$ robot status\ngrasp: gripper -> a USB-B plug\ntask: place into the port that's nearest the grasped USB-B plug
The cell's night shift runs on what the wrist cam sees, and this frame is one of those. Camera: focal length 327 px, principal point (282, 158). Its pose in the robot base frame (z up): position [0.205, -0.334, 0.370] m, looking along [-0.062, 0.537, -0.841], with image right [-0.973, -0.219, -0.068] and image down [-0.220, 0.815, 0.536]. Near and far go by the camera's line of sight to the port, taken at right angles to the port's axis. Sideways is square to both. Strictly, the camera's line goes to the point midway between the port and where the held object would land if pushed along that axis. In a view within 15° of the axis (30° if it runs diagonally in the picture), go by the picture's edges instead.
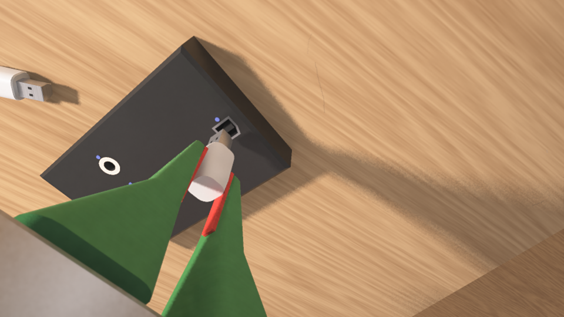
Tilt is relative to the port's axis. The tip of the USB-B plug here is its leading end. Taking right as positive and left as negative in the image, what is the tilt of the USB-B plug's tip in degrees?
-3.5°
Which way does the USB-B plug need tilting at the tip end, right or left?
Right
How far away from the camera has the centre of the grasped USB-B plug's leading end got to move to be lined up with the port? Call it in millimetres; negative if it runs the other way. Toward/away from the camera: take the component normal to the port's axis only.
-1
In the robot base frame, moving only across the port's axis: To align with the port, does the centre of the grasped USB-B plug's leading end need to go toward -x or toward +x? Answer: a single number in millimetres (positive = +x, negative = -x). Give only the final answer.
-1
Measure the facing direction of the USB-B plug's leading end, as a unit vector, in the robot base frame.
[0.04, -0.11, -0.99]
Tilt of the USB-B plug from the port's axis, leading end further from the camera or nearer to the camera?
nearer
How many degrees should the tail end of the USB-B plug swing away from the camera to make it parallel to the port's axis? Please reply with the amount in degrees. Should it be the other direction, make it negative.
-5.8
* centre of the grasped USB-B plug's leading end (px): (222, 138)
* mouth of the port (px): (227, 130)
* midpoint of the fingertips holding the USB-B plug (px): (216, 163)
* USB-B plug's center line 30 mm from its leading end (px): (207, 184)
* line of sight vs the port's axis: 30.5°
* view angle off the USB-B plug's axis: 38.1°
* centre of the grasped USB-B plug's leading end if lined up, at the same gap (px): (224, 137)
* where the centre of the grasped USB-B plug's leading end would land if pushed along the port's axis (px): (226, 130)
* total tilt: 6.8°
